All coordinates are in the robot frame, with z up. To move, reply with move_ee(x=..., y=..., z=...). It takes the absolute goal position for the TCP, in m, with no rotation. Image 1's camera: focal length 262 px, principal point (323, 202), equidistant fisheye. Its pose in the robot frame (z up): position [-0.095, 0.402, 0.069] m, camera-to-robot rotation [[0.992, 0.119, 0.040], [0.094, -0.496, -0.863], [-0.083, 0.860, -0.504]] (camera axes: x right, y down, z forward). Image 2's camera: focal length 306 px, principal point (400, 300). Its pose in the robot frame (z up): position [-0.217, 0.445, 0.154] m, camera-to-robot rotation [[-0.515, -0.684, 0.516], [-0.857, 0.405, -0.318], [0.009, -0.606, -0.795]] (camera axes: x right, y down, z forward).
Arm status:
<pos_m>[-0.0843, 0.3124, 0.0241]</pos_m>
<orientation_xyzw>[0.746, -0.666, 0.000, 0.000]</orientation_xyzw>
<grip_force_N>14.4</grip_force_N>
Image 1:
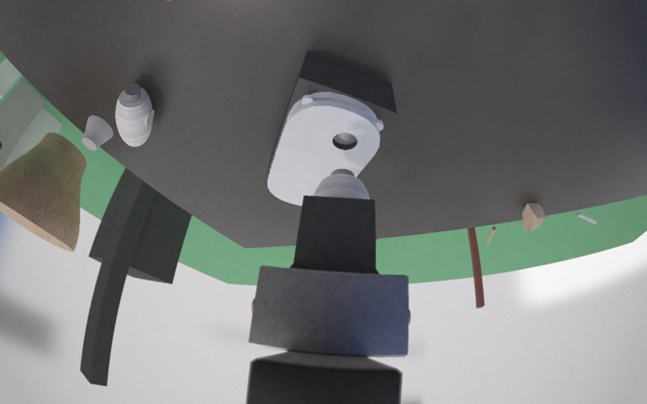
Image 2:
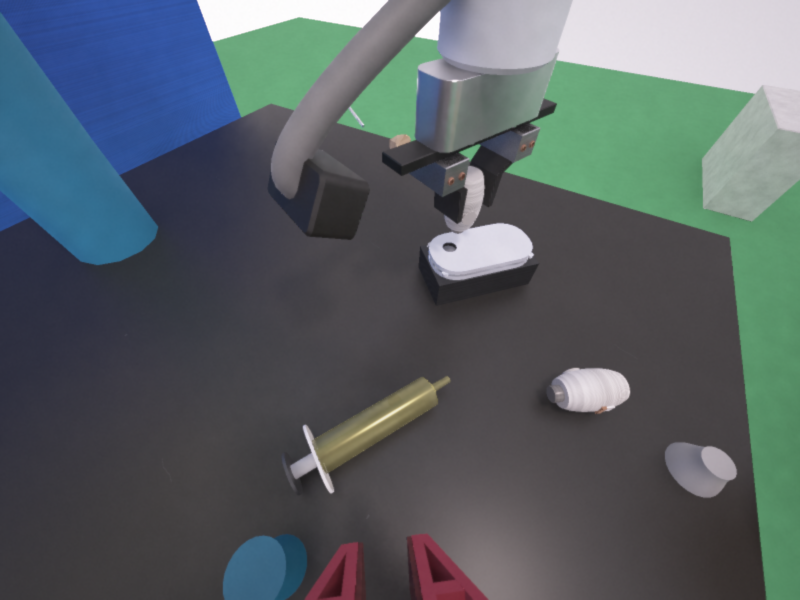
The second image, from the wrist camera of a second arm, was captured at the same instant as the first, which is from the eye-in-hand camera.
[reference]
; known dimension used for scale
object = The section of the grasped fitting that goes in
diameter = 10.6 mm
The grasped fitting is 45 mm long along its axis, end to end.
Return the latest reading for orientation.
[0.746, -0.666, 0.000, 0.000]
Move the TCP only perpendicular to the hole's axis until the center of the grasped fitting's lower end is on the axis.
move_ee(x=-0.0846, y=0.3171, z=0.0241)
